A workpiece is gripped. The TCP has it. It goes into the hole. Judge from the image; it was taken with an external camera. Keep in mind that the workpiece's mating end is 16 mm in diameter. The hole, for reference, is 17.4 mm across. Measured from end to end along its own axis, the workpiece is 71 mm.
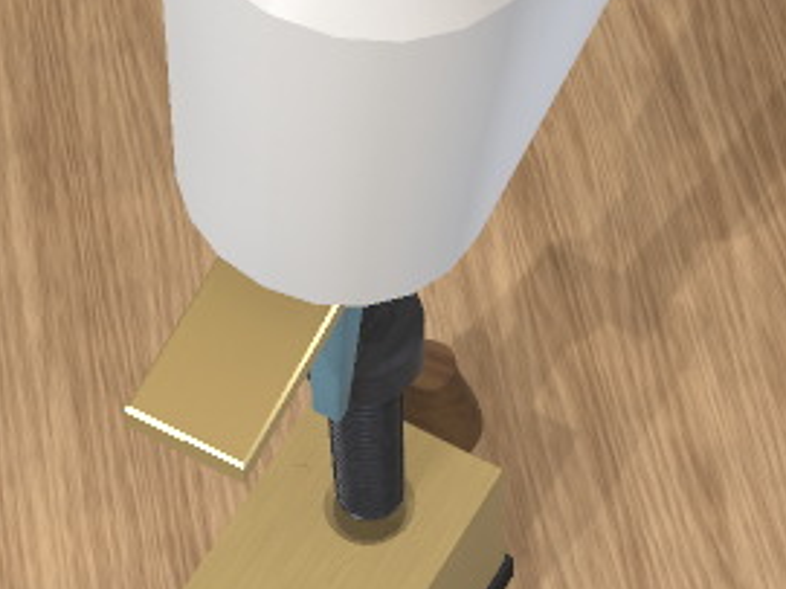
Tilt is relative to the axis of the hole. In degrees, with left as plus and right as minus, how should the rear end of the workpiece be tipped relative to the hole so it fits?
+3°
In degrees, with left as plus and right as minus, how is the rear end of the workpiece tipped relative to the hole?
-3°
